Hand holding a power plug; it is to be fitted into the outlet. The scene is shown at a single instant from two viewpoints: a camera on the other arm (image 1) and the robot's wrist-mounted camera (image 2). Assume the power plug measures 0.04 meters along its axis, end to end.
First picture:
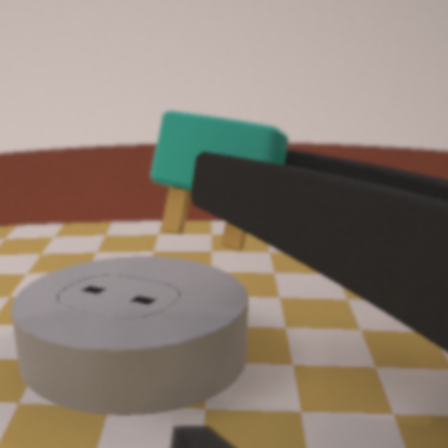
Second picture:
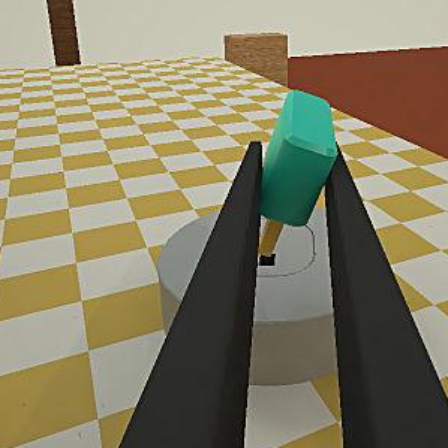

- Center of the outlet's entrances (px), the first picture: (117, 294)
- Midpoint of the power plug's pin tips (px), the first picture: (201, 240)
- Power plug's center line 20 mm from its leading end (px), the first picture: (213, 180)
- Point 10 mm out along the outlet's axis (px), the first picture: (116, 269)
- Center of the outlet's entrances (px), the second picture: (269, 244)
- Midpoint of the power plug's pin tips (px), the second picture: (266, 228)
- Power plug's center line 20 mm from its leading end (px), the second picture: (288, 175)
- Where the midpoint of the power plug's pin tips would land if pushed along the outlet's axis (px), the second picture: (267, 296)
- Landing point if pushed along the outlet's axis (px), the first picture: (202, 310)
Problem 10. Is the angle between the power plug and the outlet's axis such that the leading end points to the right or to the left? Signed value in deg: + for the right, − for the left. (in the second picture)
-19
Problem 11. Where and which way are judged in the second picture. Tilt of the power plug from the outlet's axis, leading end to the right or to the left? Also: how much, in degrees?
19° left
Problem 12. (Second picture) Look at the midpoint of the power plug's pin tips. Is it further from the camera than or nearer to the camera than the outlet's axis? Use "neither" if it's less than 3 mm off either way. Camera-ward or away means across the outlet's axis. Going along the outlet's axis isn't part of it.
Nearer
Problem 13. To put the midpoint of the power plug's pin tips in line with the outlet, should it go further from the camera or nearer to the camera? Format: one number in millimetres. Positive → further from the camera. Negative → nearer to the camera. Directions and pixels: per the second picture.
33.8
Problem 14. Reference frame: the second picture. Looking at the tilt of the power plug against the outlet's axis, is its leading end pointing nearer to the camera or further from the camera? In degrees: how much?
7° further
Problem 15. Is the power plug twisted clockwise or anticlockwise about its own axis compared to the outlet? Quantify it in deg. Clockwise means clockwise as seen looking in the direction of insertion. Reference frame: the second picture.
1° anticlockwise
